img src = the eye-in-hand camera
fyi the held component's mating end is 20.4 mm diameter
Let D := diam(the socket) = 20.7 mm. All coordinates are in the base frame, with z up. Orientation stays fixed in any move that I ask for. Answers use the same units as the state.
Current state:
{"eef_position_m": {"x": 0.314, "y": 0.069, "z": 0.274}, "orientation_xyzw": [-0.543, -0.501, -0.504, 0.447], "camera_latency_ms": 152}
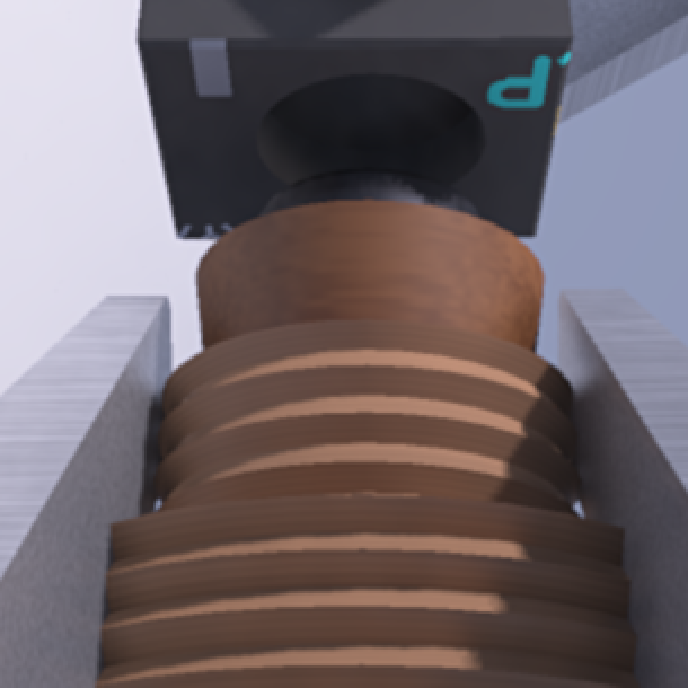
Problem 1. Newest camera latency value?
152 ms
